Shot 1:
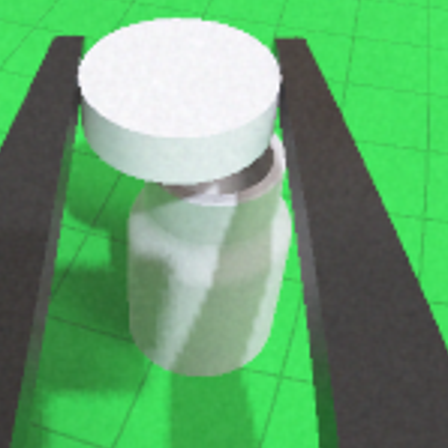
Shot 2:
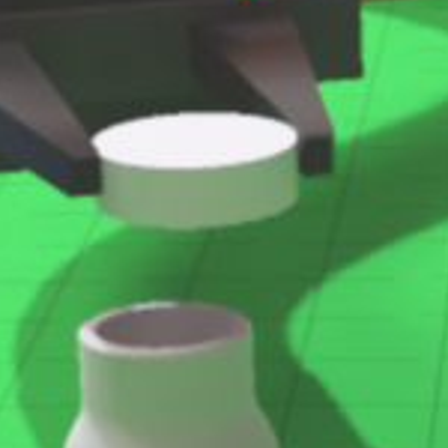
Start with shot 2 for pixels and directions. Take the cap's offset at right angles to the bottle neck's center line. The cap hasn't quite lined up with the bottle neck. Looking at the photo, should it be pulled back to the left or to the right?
It should be pulled back to the left.
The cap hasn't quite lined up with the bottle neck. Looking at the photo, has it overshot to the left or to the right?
It has overshot to the right.
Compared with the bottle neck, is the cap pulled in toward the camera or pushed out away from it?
Pushed out
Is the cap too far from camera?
Yes
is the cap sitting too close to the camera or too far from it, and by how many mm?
too far from the camera, 12.9 mm
